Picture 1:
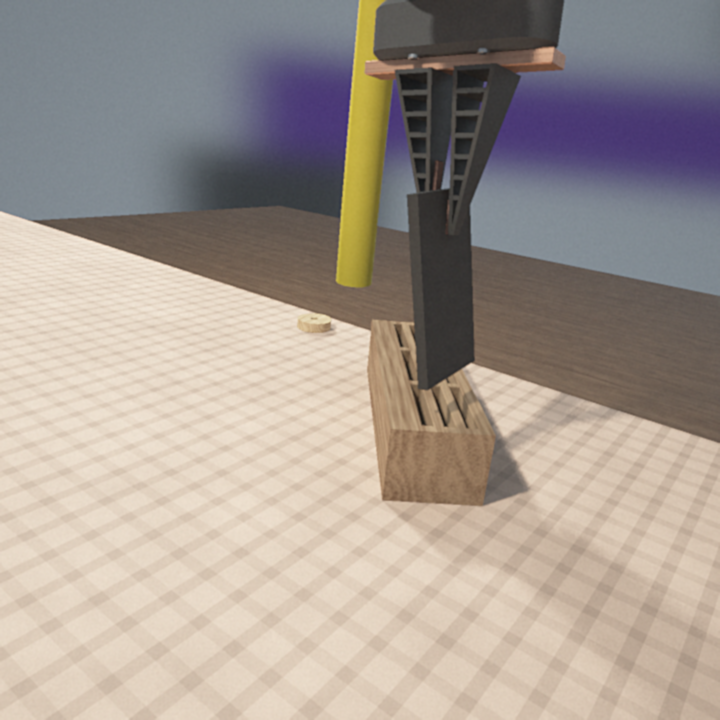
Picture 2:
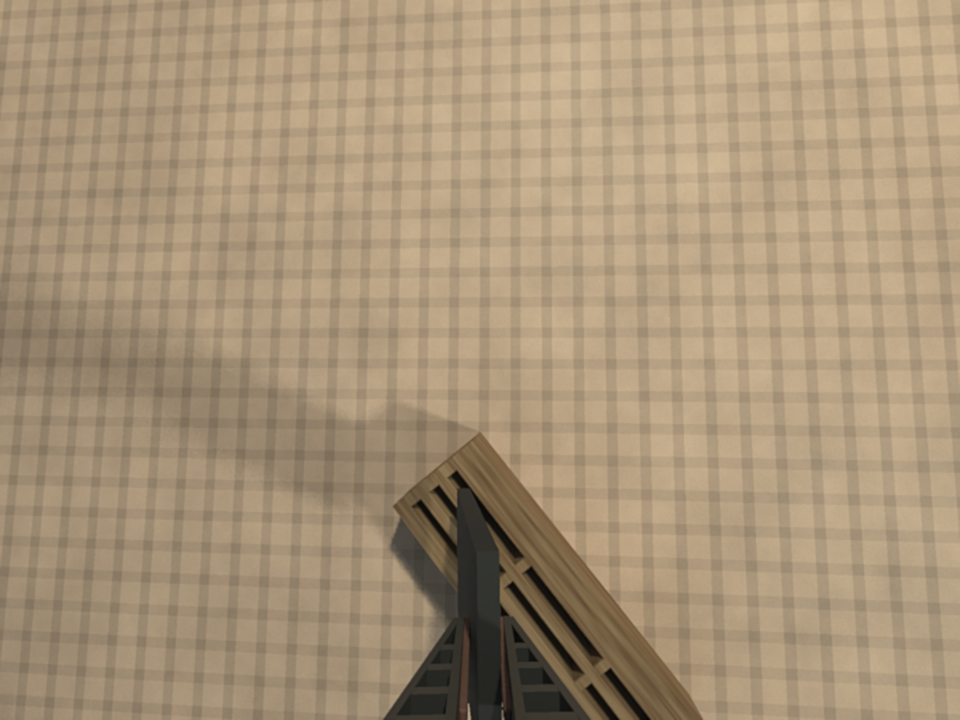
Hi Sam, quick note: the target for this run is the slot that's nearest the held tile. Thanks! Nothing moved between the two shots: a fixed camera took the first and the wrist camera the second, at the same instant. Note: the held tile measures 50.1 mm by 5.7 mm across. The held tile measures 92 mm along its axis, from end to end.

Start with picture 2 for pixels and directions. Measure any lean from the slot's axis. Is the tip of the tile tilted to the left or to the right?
The tip is tilted to the left.

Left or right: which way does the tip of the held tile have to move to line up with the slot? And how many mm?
Left, 0.9 mm

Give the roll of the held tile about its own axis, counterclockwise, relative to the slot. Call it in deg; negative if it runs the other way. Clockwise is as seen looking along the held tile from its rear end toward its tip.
-38.2

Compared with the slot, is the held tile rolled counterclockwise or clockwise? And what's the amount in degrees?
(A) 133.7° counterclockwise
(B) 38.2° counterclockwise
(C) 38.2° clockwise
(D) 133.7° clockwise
C

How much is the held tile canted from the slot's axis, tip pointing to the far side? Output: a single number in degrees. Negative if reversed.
6.0

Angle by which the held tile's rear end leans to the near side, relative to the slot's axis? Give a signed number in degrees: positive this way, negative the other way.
6.0

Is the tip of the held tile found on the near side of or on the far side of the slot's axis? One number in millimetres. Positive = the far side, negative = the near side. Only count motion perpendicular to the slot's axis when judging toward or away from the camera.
1.6

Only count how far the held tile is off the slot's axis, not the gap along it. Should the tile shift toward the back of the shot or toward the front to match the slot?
Toward the front
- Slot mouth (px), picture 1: (442, 404)
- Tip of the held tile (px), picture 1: (447, 374)
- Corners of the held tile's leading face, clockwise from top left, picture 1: (417, 389), (465, 360), (474, 361), (427, 390)
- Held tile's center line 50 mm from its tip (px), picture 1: (443, 277)
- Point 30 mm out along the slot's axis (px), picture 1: (450, 350)
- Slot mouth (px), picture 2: (466, 532)
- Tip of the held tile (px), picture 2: (463, 548)
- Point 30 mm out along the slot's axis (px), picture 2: (459, 555)
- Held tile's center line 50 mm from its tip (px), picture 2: (473, 594)
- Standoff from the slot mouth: 16.4 mm
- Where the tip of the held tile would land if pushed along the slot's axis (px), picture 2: (467, 536)
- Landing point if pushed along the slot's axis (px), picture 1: (443, 403)

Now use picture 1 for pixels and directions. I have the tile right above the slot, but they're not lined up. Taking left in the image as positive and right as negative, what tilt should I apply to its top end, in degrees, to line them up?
-10.3°
